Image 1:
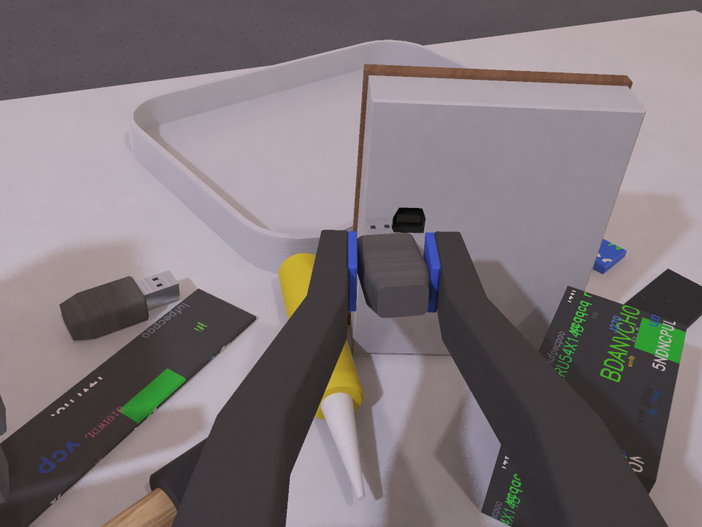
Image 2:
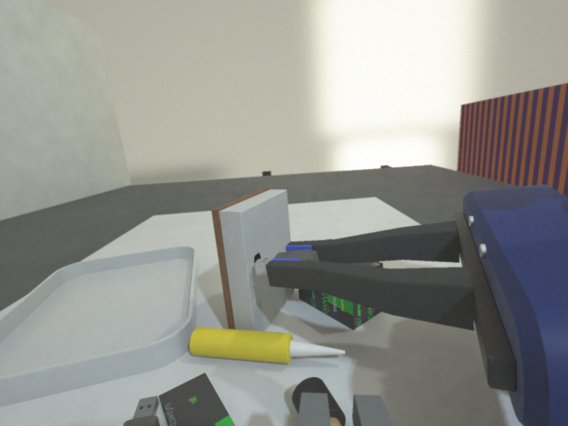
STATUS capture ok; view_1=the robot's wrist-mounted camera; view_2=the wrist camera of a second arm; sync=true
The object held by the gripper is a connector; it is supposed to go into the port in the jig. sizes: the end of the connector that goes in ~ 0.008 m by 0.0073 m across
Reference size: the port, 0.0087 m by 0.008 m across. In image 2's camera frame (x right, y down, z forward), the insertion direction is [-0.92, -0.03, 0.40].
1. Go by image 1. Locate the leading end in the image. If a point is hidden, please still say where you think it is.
(375,230)
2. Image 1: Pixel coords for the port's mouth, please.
(409,220)
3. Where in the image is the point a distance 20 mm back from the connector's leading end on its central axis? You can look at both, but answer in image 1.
(390,267)
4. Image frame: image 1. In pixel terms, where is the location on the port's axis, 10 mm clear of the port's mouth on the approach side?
(412,242)
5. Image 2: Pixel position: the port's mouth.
(257,260)
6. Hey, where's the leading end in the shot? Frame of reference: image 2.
(257,266)
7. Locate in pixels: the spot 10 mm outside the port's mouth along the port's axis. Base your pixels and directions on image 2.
(272,261)
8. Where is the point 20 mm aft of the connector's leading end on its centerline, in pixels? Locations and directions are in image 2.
(289,263)
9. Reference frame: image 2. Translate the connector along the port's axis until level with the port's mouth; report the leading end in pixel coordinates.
(250,266)
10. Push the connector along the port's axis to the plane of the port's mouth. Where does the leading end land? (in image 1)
(374,219)
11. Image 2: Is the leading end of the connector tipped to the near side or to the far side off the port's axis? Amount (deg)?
1.0° to the near side
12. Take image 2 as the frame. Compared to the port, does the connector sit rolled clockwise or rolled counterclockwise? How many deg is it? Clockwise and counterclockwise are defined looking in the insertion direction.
2.3° counterclockwise
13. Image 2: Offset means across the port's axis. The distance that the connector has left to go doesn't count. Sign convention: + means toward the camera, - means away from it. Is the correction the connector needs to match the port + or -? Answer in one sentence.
The correction is -.
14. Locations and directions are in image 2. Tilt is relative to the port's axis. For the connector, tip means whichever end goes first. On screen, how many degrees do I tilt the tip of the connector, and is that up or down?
11.0°, up
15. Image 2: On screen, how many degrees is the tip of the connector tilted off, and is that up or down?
11.0°, down
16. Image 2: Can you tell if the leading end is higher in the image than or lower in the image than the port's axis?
Lower
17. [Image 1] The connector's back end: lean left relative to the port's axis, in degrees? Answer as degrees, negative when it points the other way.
-7.5
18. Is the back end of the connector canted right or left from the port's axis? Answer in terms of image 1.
Right
